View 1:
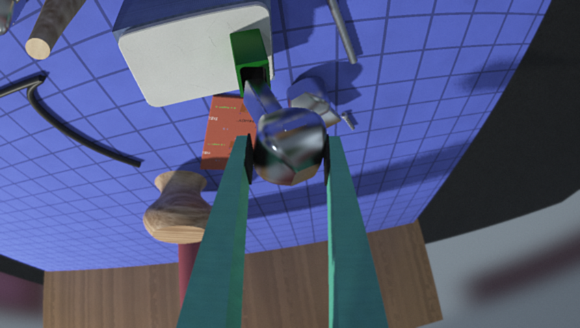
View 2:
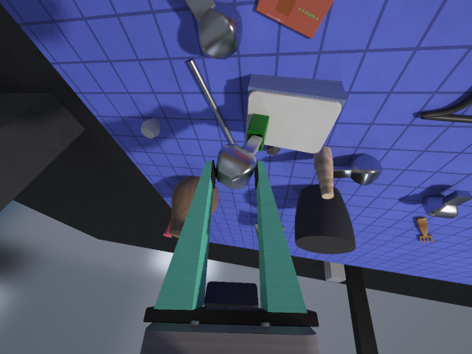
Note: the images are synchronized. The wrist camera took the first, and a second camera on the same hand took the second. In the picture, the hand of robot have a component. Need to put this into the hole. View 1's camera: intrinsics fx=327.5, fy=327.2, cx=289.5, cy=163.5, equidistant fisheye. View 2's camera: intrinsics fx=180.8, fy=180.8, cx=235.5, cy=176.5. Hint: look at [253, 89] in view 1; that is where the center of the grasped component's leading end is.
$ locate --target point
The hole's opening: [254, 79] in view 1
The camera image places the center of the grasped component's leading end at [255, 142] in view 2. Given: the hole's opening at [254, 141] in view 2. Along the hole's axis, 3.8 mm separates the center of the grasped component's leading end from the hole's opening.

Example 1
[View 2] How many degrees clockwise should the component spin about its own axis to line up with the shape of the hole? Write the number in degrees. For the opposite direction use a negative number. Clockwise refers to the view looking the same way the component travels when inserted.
-11

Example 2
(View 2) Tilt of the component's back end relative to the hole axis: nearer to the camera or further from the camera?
nearer

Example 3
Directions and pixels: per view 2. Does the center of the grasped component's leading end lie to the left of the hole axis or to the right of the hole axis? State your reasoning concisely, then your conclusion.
Tip at [255, 142], hole at [254, 141]
Gap along the axis ≈ 3.8 mm
Pushed straight in, it lands at [256, 139]
Its miss has a component of 0.9 px to the right
Scale that way ≈ 1.04 px/mm
Offset = 0.9 / 1.04 = 0.9 mm
Answer: right

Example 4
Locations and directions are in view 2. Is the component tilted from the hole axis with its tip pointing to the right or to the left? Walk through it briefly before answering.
Tip at [255, 142]
50 mm back along its center line: [227, 176]
If it were straight, that would be at [242, 184]
The difference has a component of 17.2 px to the left
At about 1.27 px/mm, that's 17.2 / 1.27 = 13.5 mm
Its back end leans asin(13.5 / 50) = 16° that way, so its tip points to the right
Answer: right

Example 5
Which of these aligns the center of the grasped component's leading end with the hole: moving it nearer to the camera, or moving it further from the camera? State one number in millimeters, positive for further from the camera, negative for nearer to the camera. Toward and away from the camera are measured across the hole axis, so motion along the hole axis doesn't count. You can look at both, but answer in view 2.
3.3

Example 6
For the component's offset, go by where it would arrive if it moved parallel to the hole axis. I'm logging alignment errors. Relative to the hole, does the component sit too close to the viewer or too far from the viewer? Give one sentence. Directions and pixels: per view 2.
It sits too close to the viewer.
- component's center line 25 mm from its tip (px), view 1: [275, 125]
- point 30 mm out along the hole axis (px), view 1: [264, 125]
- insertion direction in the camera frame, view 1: [-0.23, -0.85, 0.47]
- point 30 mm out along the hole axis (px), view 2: [247, 164]
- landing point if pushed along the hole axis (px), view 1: [252, 83]

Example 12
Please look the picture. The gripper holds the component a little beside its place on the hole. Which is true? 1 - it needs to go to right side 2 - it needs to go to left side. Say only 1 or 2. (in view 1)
1
